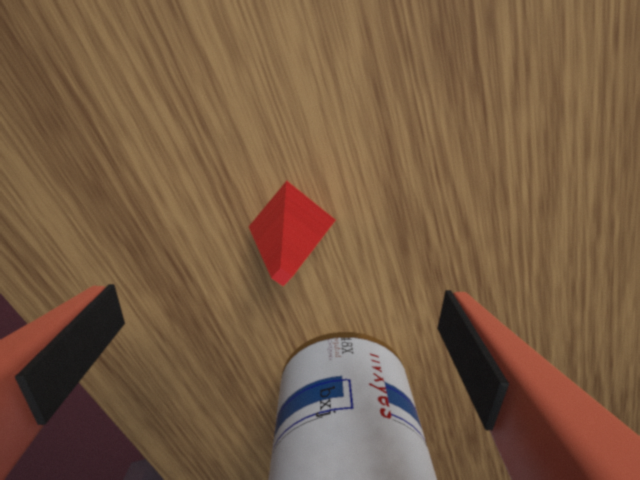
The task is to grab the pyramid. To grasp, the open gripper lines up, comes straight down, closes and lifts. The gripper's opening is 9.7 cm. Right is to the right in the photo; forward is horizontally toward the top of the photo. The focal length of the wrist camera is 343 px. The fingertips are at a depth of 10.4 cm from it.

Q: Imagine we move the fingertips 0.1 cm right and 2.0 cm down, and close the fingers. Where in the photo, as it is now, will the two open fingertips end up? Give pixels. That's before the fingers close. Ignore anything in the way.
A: [154, 271] and [426, 276]

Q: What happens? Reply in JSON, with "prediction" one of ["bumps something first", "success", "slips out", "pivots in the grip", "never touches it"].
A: {"prediction": "success"}
